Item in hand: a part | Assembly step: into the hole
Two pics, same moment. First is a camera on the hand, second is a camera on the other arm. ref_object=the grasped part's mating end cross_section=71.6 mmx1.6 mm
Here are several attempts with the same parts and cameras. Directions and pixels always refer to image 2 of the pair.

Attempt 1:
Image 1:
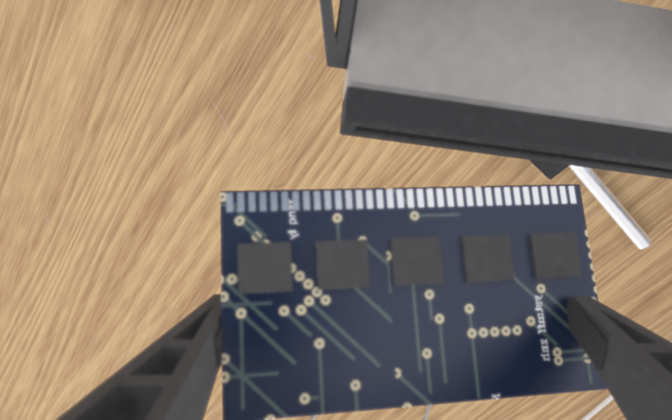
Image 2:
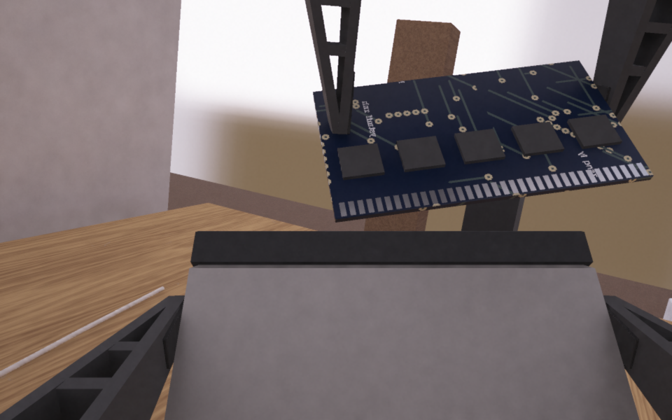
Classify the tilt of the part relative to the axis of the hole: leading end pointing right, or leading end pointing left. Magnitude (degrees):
9 degrees right
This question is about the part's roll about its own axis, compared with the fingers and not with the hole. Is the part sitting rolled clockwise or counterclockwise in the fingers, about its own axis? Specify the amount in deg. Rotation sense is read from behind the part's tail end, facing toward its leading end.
9 degrees clockwise
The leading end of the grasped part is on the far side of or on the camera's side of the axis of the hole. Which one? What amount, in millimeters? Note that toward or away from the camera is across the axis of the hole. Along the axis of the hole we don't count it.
7 mm to the far side

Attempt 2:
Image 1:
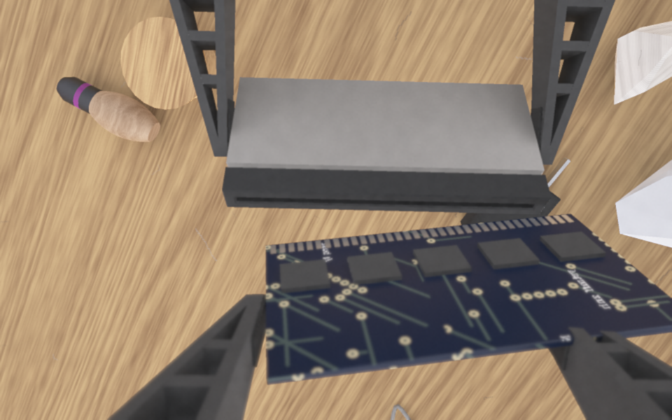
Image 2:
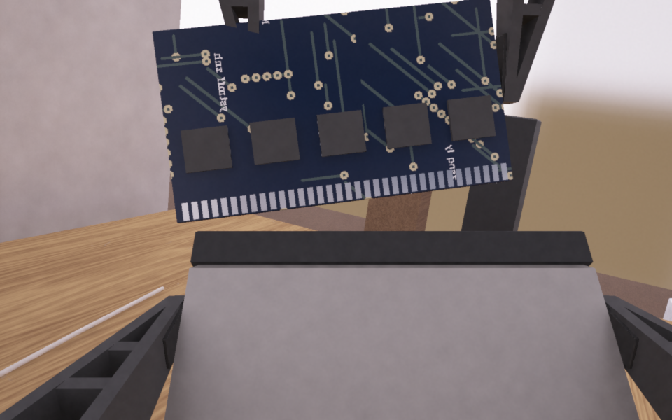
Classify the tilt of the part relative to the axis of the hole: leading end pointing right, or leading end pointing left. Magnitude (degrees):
5 degrees right
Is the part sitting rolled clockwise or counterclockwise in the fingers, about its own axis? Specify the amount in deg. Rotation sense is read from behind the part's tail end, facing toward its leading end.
2 degrees counterclockwise
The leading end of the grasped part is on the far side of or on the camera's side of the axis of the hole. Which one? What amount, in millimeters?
2 mm to the camera's side

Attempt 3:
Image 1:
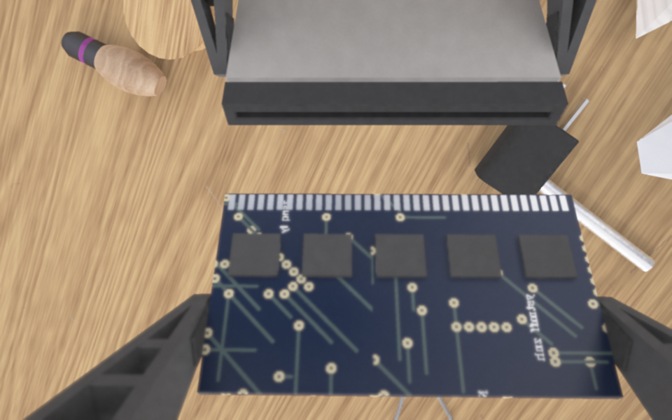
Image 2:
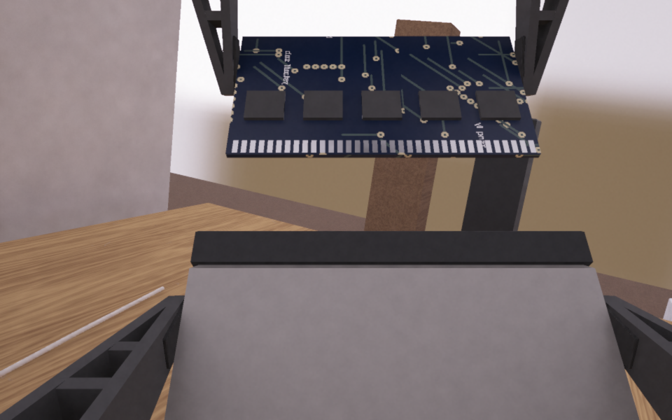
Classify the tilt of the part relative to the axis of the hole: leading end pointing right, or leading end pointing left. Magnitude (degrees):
0 degrees
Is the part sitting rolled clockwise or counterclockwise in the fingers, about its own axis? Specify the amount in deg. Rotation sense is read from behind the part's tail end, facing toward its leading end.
0 degrees
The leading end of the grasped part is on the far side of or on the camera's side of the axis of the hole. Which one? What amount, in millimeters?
0 mm

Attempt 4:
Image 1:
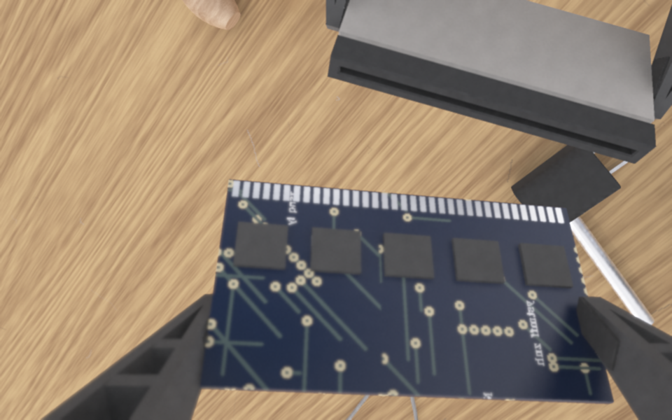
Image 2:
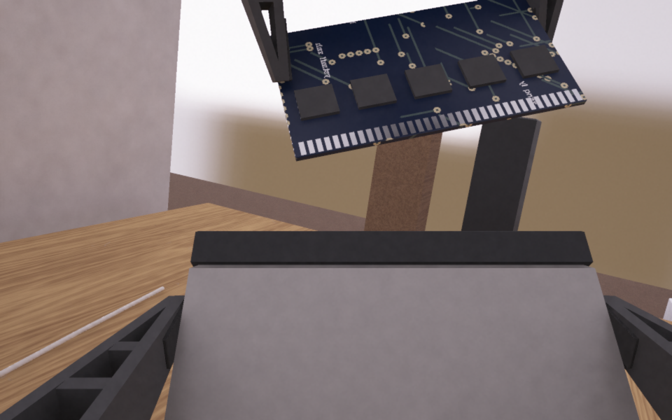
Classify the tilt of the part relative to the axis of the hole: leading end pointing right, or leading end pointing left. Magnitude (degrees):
12 degrees right
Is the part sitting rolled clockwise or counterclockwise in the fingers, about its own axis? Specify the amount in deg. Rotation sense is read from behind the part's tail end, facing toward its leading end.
9 degrees clockwise

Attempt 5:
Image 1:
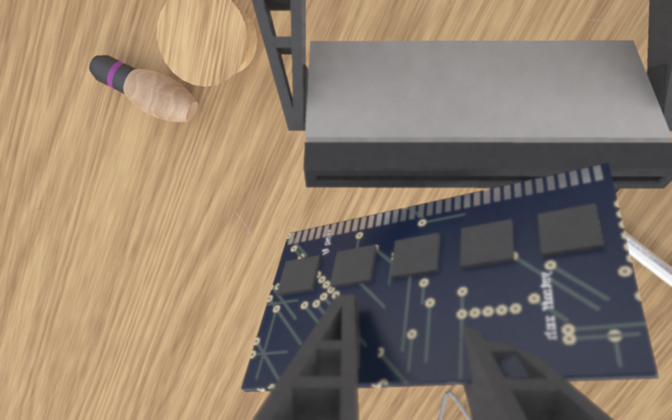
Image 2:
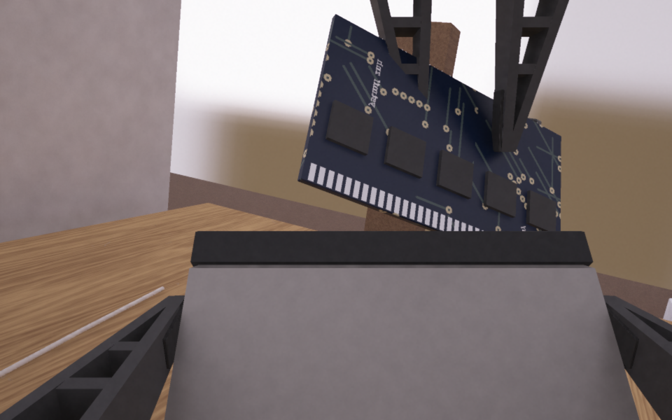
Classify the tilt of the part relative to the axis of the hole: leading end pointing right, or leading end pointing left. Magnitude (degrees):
11 degrees left
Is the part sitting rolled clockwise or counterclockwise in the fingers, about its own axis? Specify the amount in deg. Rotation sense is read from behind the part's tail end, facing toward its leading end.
29 degrees counterclockwise
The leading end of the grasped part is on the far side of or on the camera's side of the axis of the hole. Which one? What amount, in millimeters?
7 mm to the far side
